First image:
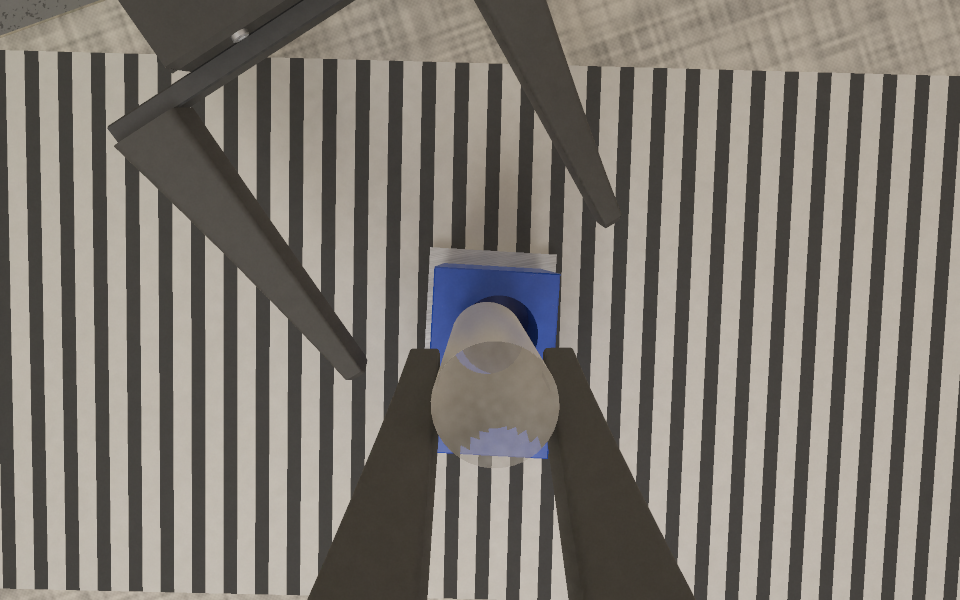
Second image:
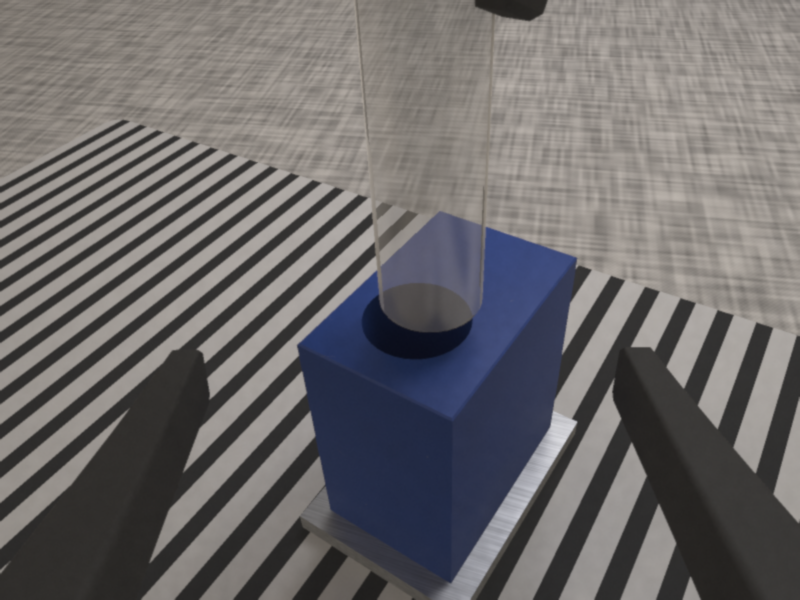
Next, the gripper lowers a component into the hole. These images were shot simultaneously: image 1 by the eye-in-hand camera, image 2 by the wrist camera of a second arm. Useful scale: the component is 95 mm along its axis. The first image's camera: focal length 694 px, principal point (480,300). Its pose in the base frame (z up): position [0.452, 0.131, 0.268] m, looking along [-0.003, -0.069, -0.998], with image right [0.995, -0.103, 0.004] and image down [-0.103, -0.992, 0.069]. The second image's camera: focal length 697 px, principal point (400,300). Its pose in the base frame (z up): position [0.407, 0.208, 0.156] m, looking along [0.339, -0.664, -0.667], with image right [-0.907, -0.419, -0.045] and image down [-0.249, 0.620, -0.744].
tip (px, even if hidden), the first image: (487,337)
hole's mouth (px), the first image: (498,334)
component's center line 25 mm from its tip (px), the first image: (488,348)
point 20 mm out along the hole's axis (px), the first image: (500,342)
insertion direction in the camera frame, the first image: [0.00, -0.07, 1.00]
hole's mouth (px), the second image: (416,318)
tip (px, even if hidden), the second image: (430,299)
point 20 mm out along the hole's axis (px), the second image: (414,249)
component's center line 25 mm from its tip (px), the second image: (429,204)
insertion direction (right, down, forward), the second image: [0.04, 0.74, 0.67]
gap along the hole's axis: 7.6 mm
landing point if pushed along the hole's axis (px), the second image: (431,324)
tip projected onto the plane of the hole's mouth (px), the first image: (486,334)
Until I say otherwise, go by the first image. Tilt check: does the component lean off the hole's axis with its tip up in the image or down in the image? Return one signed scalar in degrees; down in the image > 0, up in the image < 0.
0
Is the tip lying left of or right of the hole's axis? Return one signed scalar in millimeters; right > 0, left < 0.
-3.8
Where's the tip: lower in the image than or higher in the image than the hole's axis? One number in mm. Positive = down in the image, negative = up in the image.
0.0
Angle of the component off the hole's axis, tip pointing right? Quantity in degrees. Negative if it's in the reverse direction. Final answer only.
0
